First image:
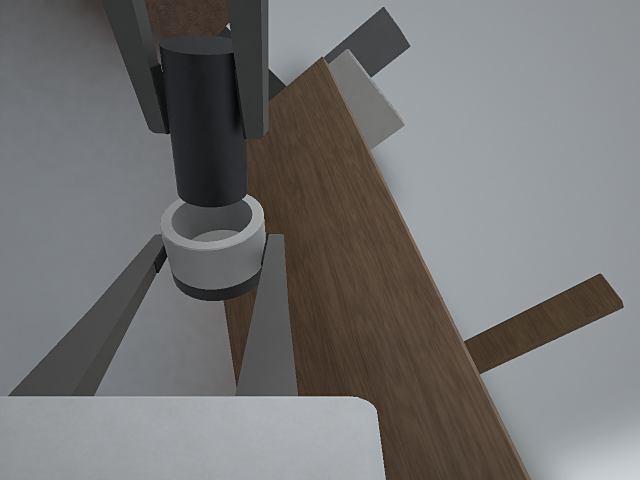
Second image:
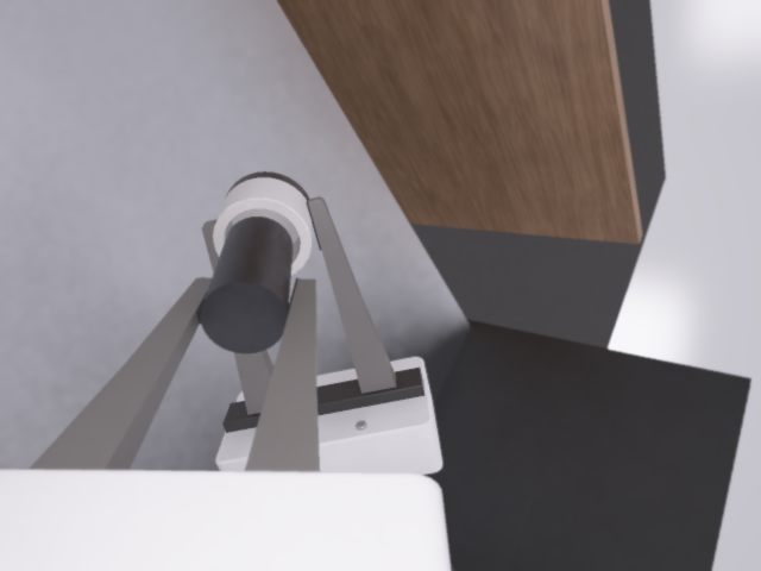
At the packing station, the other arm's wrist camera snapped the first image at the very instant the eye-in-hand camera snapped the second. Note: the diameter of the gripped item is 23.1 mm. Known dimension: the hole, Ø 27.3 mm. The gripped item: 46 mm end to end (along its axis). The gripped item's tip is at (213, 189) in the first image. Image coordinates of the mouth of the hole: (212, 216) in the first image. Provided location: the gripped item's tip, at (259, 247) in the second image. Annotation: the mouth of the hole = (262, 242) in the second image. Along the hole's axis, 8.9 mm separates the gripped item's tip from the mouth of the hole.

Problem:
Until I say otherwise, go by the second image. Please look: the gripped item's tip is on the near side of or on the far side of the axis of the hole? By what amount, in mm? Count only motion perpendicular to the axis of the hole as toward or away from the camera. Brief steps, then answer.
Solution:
The second image: tip at (259, 247), hole at (262, 242)
The first image: tip at (213, 189), hole at (212, 216)
Let g be the gap along the axis, d the offset away from the second image's camera, and s the offset to the right in the second image
s ≈ -0.7 mm
In the second image it looks 1.9 mm out along the axis: 0.51 g + 0.86 d = 1.9
In the first image it looks 8.8 mm out along the axis: 0.81 g - 0.41 d - 0.42 s = 8.8
Solving: g = 8.9 mm, d = -3.1 mm
Answer: 3.1 mm to the near side

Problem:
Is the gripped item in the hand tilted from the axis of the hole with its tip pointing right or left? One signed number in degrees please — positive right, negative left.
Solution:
0

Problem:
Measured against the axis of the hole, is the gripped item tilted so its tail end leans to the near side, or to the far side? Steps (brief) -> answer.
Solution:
Tip at (259, 247)
30 mm back along its center line: (250, 290)
If it were straight, that would be at (247, 298)
The difference has a component of 7.9 px to the near side
At about 2.71 px/mm, that's 7.9 / 2.71 = 2.9 mm
Its tail end leans asin(2.9 / 30) = 6° that way, so its tip points to the far side
Answer: Near side
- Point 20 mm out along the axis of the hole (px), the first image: (203, 165)
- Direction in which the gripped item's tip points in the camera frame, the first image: [-0.07, 0.81, 0.58]
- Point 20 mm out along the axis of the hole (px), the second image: (255, 272)
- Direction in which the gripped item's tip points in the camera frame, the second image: [-0.11, -0.49, 0.87]
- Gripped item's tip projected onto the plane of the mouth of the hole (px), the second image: (262, 234)
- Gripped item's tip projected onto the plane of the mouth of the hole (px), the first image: (216, 211)

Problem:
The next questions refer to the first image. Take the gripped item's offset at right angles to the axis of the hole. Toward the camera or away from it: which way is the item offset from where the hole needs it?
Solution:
Away

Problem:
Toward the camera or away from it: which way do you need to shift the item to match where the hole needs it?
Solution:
Toward
